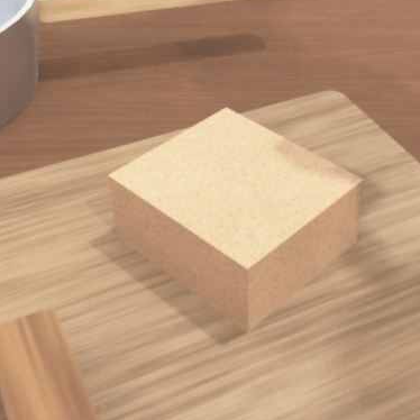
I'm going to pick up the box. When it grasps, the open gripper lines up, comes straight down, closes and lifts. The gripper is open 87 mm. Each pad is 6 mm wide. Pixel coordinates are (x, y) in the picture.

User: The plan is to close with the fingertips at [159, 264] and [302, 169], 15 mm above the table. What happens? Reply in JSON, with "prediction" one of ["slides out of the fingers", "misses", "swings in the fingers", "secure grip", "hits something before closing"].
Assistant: {"prediction": "secure grip"}
